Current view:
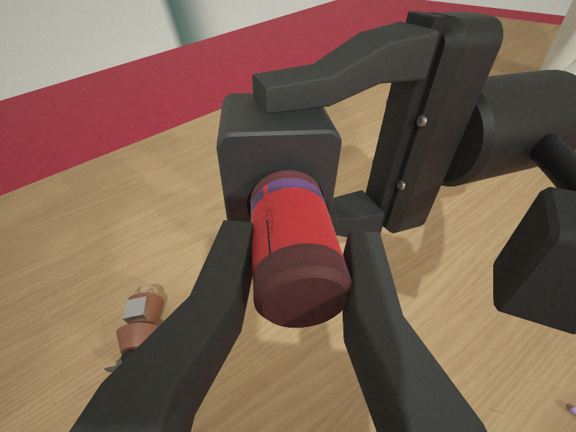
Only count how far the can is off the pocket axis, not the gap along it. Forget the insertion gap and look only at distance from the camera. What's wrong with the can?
Too close to the camera.
